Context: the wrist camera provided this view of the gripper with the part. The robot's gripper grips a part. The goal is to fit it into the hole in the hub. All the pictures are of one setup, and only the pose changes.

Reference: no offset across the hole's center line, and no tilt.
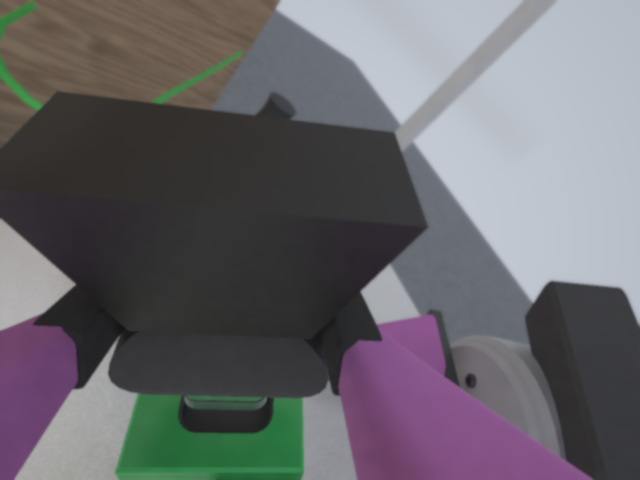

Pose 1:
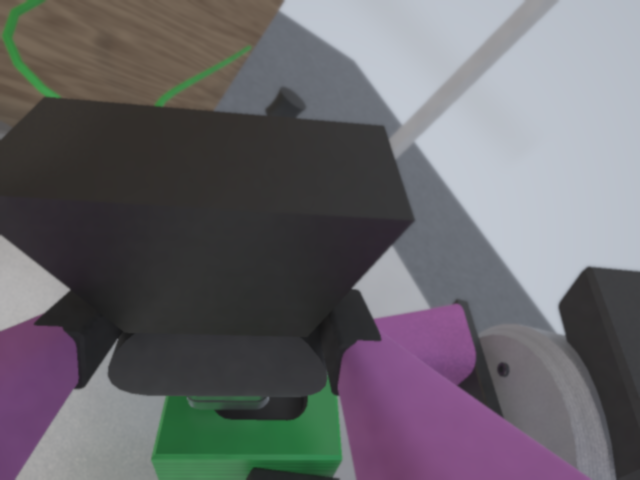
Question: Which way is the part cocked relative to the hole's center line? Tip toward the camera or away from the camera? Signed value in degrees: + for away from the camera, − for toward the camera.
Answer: 0
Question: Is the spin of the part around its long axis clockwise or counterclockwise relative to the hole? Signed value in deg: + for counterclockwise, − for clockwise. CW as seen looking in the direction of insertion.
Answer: 0

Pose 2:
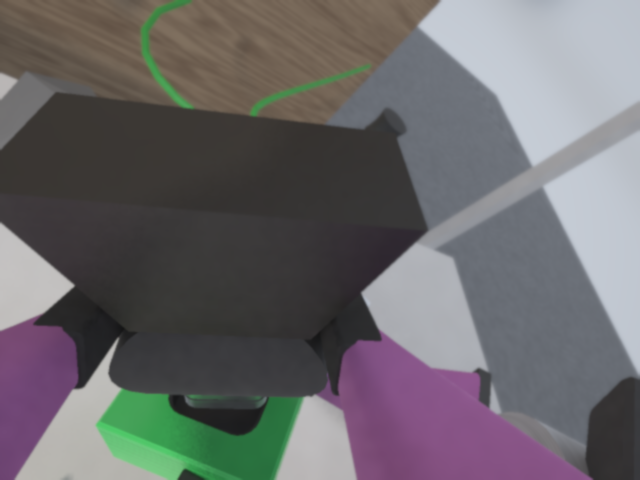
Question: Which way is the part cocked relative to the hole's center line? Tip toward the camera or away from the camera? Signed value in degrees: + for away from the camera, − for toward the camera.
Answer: 0
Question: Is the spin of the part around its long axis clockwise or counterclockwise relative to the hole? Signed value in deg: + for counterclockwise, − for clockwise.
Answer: 20

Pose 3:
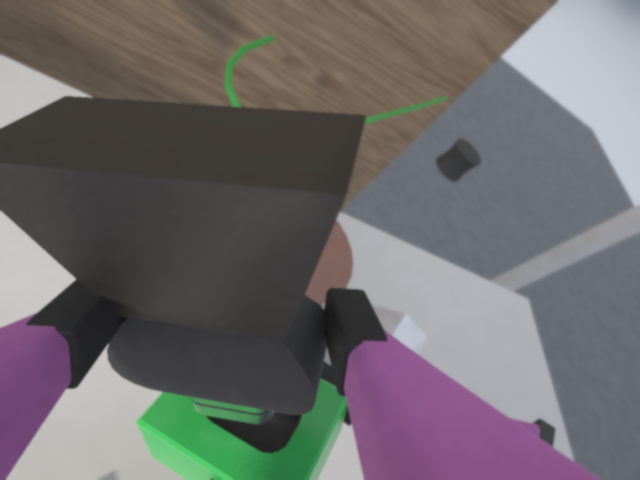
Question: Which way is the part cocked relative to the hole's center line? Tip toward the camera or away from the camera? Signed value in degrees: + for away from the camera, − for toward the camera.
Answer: -4
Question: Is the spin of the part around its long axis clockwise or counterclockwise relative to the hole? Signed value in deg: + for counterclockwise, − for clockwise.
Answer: 17

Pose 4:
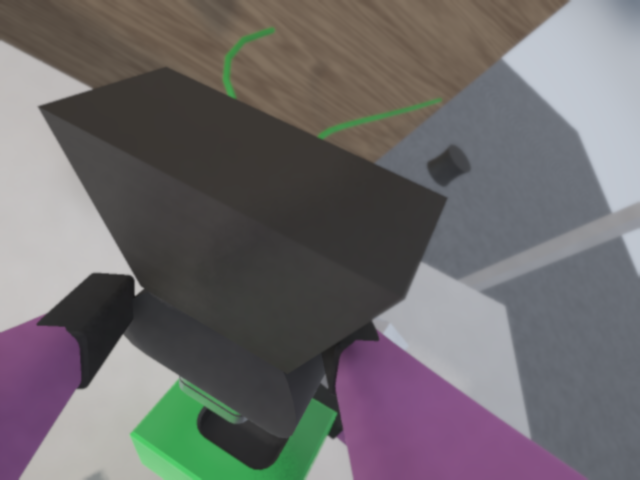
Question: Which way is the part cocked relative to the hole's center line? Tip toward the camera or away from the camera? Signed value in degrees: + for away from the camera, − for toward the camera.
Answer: 0
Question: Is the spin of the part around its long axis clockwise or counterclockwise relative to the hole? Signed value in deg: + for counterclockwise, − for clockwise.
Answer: 2

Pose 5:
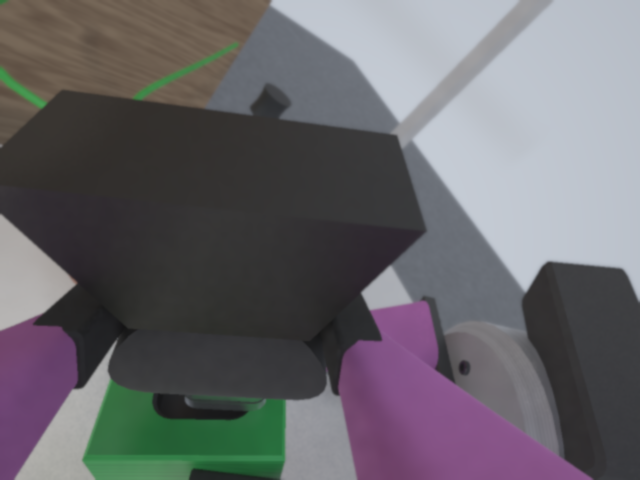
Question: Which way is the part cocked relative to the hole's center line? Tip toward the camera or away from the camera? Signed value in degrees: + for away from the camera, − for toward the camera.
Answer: 0
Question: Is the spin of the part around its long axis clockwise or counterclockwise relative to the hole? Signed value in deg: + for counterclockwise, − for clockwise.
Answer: -2

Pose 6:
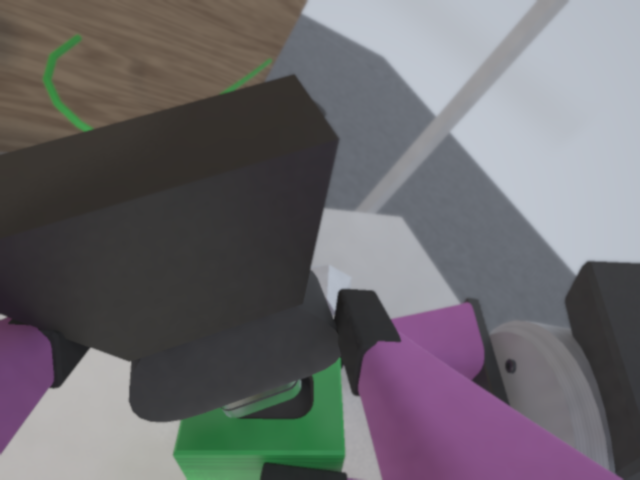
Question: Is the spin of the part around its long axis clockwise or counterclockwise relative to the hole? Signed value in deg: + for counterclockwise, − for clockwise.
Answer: 15

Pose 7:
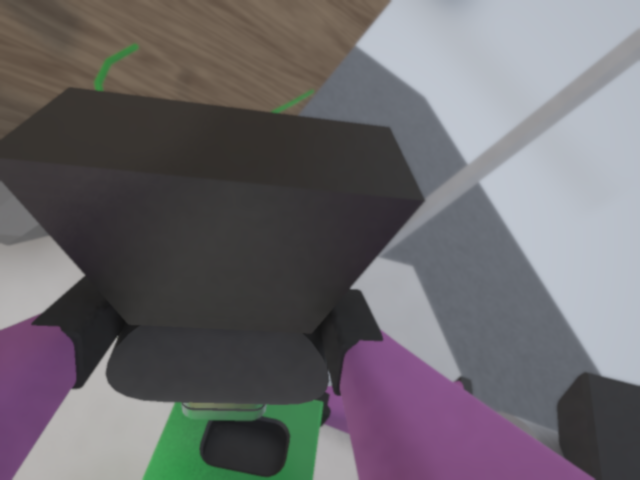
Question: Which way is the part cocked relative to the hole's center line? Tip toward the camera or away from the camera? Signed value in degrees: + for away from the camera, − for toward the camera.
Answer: -3
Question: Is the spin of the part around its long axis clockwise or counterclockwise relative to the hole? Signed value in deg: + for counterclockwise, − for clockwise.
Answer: 11
